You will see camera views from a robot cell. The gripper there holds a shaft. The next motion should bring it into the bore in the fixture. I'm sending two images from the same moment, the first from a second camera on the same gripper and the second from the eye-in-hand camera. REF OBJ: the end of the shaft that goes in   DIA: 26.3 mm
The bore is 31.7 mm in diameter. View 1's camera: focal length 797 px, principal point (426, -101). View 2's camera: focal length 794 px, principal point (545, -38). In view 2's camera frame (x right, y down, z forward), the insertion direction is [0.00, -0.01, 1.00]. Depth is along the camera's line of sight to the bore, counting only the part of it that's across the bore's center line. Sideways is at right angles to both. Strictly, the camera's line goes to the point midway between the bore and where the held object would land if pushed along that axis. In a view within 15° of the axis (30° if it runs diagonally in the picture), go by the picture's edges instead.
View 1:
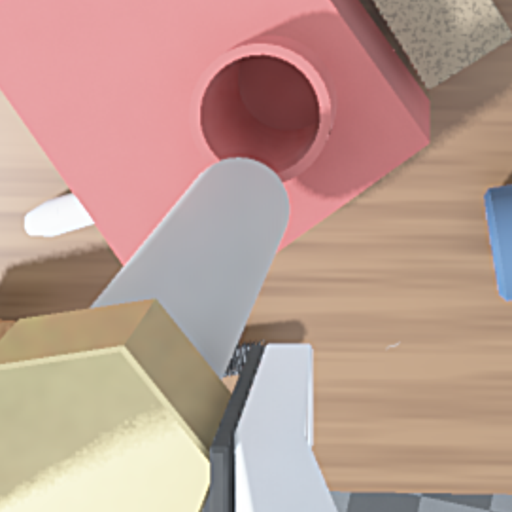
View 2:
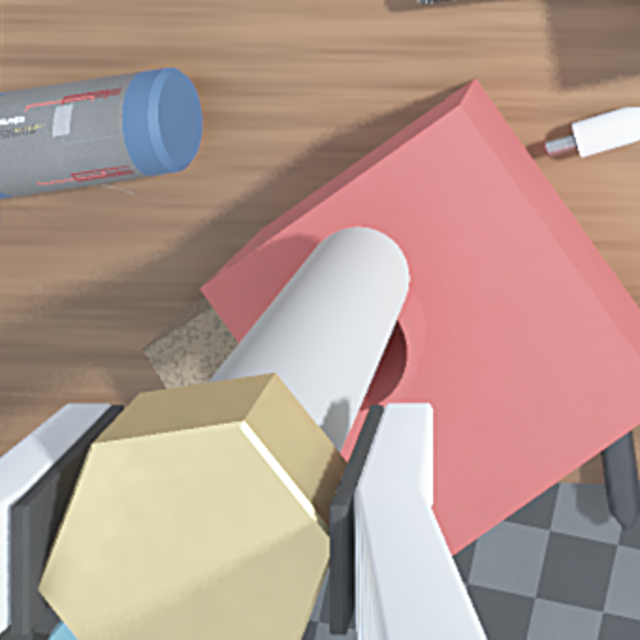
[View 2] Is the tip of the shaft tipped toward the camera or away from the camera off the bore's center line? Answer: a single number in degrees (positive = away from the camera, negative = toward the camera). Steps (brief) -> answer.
If it were straight, the shaft would be seen about 25° from end-on
It's seen about 25° from end-on
Its tail end leans 25 - 25 = 0°
Final answer: 0

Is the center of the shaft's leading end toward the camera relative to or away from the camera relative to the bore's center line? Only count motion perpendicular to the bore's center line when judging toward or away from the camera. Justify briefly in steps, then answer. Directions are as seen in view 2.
View 2: tip at (357, 278), bore at (347, 352)
View 1: tip at (238, 209), bore at (260, 115)
Let g be the gap along the axis, d the offset away from view 2's camera, and s the offset to the right in view 2
s ≈ -6.8 mm
In view 2 it looks -15.9 mm out along the axis: 0.49 g + 0.87 d + 0.03 s = -15.9
In view 1 it looks 21.0 mm out along the axis: 0.32 g - 0.93 d + 0.17 s = 21.0
Solving: g = 6.4 mm, d = -21.6 mm
Final answer: Toward

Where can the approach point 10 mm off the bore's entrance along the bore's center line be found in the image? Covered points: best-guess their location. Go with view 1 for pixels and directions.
(251, 125)

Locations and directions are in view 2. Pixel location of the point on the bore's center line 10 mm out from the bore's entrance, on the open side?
(337, 372)

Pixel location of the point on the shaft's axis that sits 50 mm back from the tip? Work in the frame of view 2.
(295, 382)

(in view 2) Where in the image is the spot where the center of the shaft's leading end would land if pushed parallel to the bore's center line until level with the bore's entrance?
(363, 268)

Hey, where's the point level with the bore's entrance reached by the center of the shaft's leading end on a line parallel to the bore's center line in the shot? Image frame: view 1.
(243, 200)

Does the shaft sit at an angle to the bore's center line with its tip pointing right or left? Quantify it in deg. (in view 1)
0°
